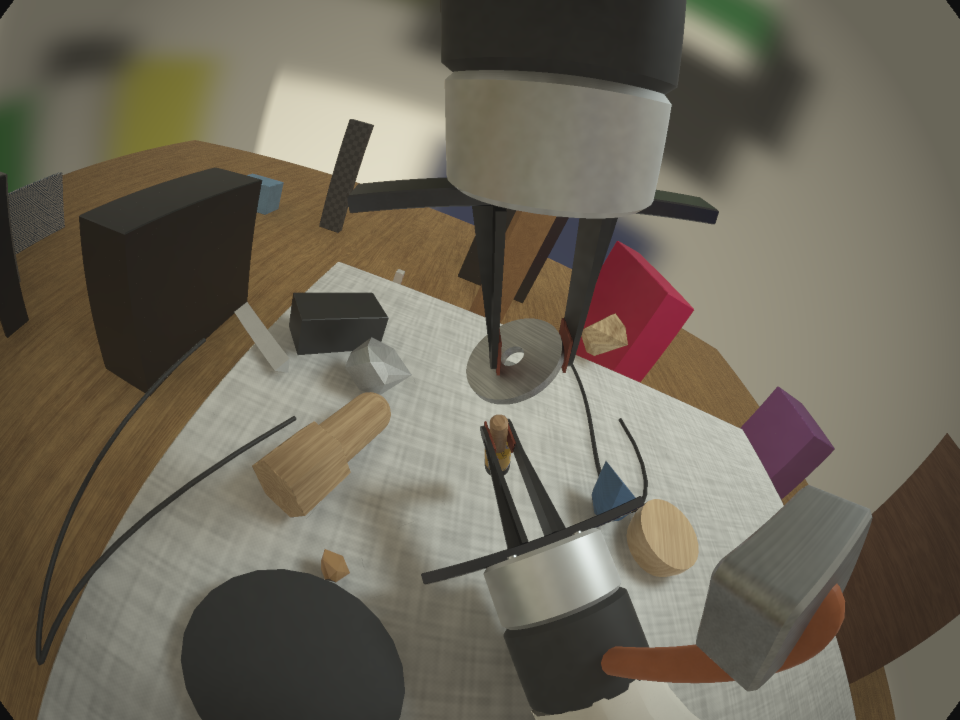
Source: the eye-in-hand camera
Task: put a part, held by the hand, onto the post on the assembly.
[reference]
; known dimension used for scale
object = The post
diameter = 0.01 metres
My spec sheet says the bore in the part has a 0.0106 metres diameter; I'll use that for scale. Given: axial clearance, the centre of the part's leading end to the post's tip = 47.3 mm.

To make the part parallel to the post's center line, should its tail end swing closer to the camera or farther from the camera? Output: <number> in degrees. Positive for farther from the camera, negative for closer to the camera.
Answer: -2
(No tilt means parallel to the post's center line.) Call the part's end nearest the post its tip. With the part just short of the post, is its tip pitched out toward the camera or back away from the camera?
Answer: Out toward the camera
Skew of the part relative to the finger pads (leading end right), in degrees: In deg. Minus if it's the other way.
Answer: 26
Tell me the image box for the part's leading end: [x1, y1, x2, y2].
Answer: [470, 324, 564, 405]
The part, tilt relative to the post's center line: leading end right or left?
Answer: right
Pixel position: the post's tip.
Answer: (499, 420)
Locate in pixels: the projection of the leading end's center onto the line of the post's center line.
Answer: (500, 366)
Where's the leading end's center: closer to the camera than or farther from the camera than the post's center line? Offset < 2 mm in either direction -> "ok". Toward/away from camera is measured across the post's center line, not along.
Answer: farther
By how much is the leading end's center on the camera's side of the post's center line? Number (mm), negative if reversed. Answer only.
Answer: -3.0
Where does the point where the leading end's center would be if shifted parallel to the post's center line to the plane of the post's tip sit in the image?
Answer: (511, 416)
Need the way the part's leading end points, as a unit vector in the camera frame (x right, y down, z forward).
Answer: [0.43, 0.62, 0.65]
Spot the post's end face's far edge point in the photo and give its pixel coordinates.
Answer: (499, 415)
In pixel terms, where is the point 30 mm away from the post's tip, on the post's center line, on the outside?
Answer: (500, 389)
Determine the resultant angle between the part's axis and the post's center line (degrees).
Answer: 25
